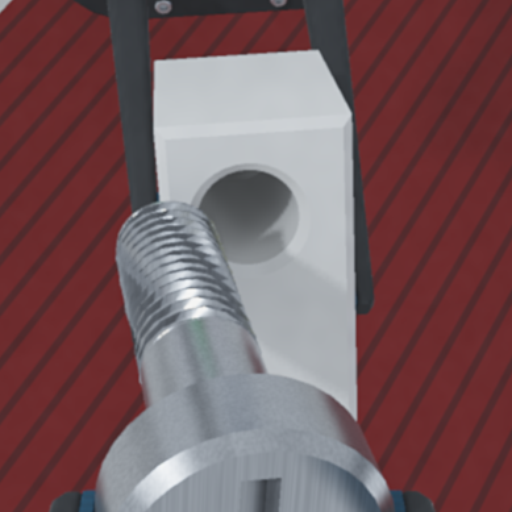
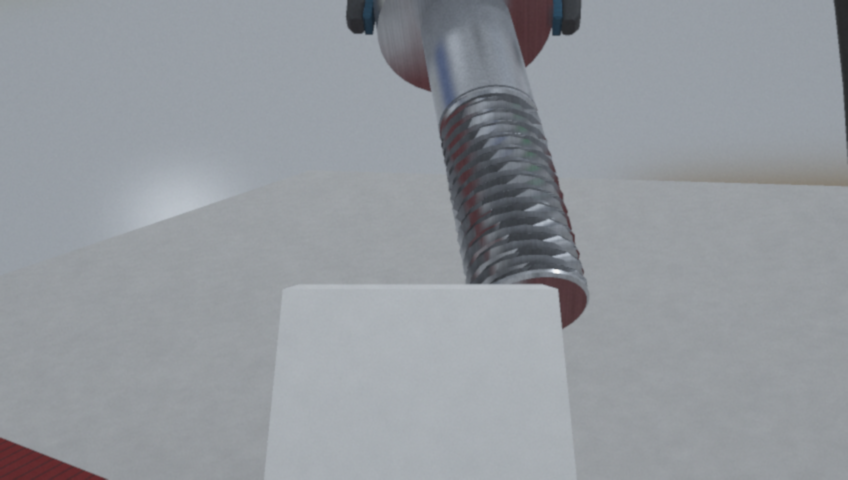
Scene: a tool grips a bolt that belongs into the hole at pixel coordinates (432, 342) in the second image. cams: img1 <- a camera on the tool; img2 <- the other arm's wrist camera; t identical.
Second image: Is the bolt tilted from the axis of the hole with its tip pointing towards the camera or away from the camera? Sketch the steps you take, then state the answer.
Tip at (532, 310)
50 mm back along its center line: (483, 100)
If it were straight, that would be at (514, 84)
The difference has a component of 13.0 px away from the camera
At about 3.54 px/mm, that's 13.0 / 3.54 = 3.7 mm
Its back end leans asin(3.7 / 50) = 4° that way, so its tip points towards the camera
Answer: towards

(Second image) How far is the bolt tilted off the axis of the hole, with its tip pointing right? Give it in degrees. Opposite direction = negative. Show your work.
Tip at (532, 310)
50 mm back along its center line: (483, 100)
If it were straight, that would be at (514, 84)
The difference has a component of 31.4 px left
At about 5.13 px/mm, that's 31.4 / 5.13 = 6.1 mm
Its back end leans asin(6.1 / 50) = 7° that way, so its tip points right
Answer: 7

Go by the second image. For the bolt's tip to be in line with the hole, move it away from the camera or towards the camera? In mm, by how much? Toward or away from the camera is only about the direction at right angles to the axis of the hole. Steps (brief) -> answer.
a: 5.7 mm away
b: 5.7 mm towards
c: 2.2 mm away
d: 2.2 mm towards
The second image: tip at (532, 310), hole at (432, 342)
The first image: tip at (166, 245), hole at (249, 221)
Let g be the gap along the axis, d the offset away from the second image's camera, and s the offset to the right in the second image
s ≈ 16.1 mm
In the second image it looks 5.2 mm out along the axis: 0.89 g - 0.45 d + 0.03 s = 5.2
In the first image it looks 1.5 mm out along the axis: 0.38 g + 0.91 d - 0.18 s = 1.5
Solving: g = 6.4 mm, d = 2.2 mm
Answer: d

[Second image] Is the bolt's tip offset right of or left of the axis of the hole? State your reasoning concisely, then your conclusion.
Tip at (532, 310), hole at (432, 342)
Gap along the axis ≈ 6.4 mm
Pushed straight in, it lands at (534, 345)
Its miss has a component of 102.1 px right
Scale that way ≈ 6.33 px/mm
Offset = 102.1 / 6.33 = 16.1 mm
Answer: right

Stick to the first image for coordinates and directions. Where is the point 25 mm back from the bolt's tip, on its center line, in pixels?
(185, 311)

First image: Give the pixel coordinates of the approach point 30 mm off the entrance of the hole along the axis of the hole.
(261, 287)

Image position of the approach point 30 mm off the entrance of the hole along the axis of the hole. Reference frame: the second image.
(431, 190)

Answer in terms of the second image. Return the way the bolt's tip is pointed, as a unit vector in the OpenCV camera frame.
[0.12, 0.78, -0.61]

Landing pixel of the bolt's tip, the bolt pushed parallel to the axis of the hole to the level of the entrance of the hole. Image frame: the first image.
(166, 232)

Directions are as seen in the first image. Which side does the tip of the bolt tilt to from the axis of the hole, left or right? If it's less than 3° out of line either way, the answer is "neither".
left

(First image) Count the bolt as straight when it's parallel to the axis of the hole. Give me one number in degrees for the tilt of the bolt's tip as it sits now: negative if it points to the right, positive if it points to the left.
+7°
